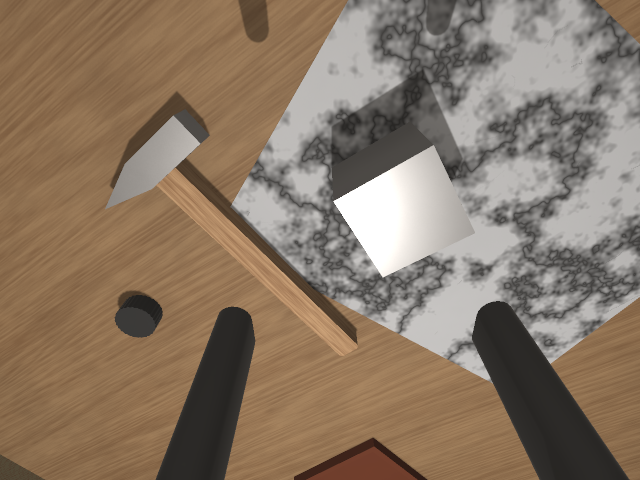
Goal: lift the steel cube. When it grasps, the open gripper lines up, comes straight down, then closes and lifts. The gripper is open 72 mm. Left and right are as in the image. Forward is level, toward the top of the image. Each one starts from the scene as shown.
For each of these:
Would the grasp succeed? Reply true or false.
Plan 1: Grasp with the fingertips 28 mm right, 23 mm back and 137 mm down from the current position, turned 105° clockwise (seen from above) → false
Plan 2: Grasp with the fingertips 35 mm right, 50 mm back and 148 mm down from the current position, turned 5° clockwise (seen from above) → false
